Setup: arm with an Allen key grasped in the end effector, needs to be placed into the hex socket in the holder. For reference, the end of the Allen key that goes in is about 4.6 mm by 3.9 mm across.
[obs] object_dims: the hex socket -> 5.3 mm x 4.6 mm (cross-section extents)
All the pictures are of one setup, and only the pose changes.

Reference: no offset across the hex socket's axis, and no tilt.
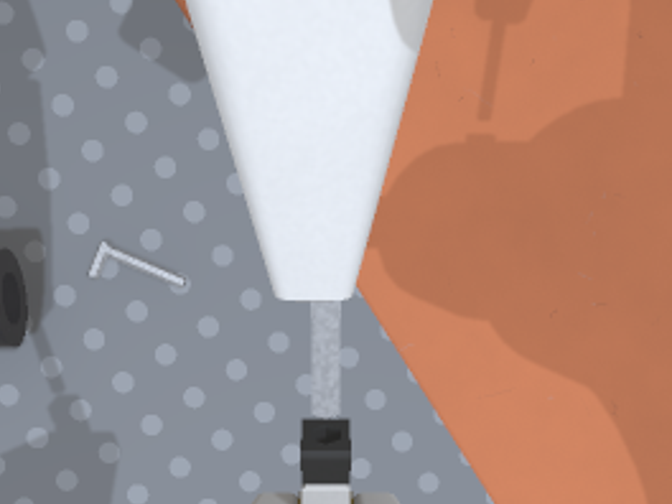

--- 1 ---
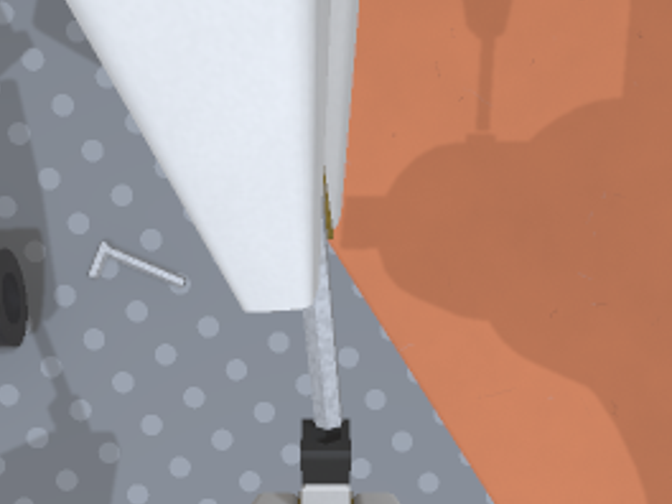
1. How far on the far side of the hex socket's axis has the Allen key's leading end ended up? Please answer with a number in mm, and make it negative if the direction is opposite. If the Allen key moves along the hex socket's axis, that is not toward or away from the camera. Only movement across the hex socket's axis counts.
+1.5

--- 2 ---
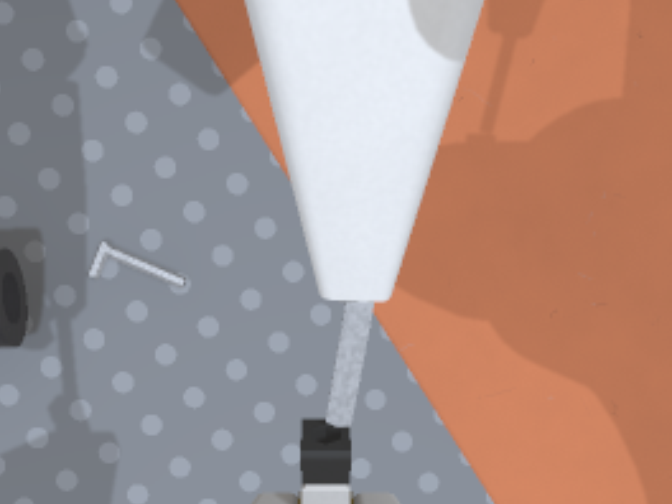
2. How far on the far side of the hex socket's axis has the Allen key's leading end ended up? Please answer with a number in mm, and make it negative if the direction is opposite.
+2.5

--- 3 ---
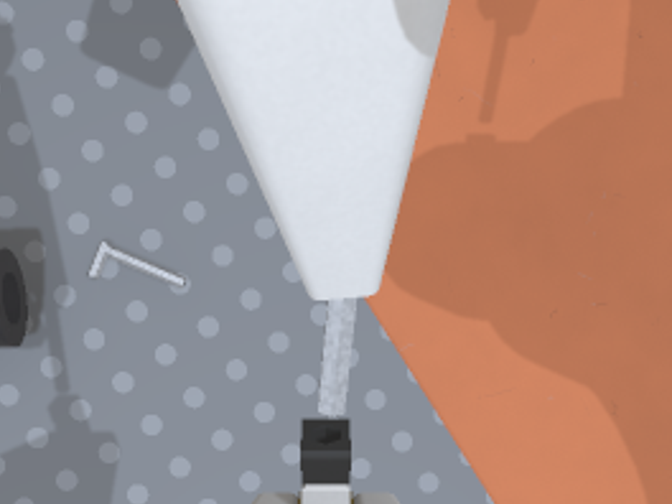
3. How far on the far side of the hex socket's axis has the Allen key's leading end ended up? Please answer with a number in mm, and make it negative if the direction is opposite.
+1.0

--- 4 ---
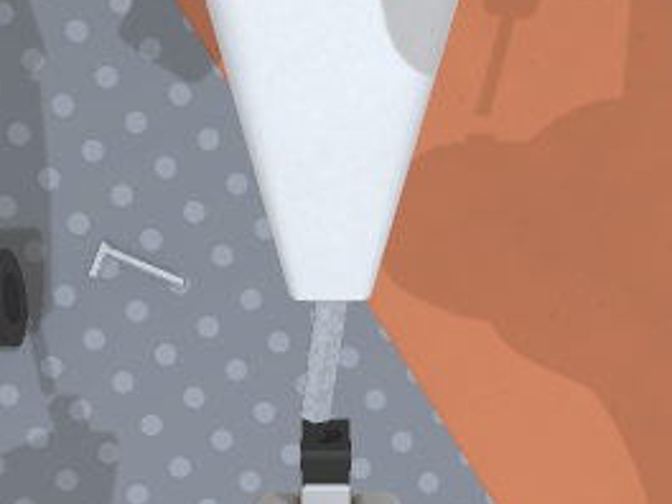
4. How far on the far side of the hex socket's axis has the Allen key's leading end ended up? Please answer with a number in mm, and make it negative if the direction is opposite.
-3.3

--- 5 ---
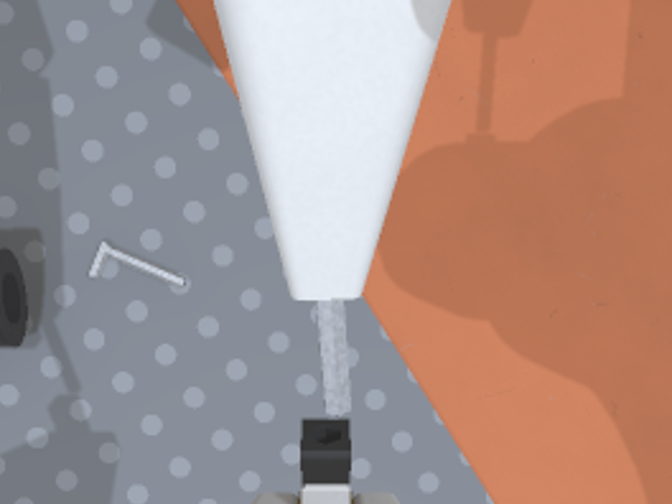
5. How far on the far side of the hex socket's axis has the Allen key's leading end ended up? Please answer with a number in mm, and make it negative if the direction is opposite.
+6.1

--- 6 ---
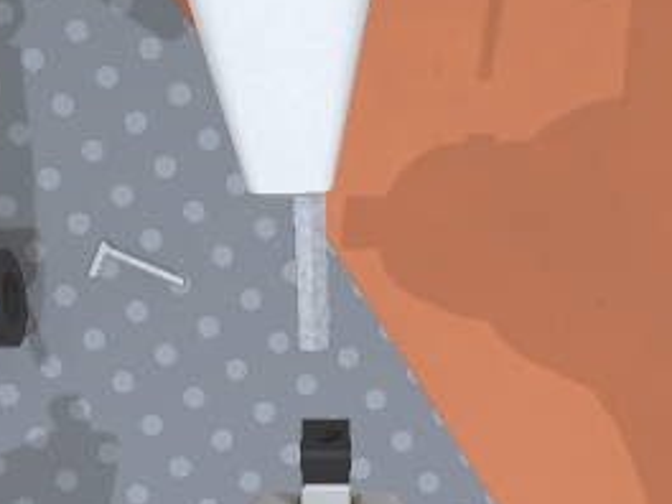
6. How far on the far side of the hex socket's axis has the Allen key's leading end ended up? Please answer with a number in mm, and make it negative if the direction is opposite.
+0.2

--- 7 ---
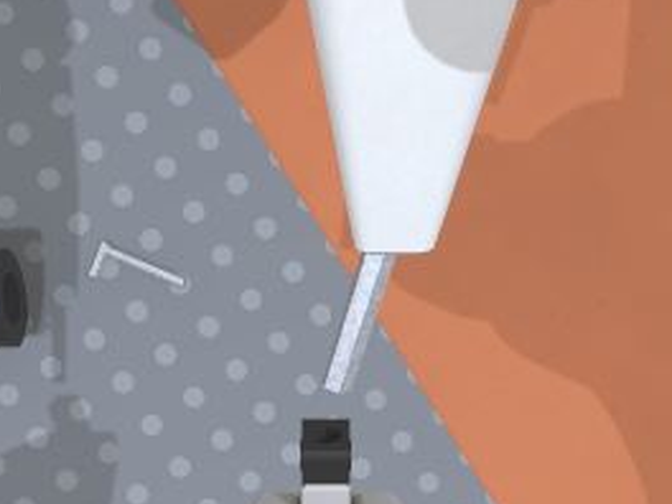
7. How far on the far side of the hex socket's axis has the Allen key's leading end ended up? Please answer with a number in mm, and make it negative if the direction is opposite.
-0.1
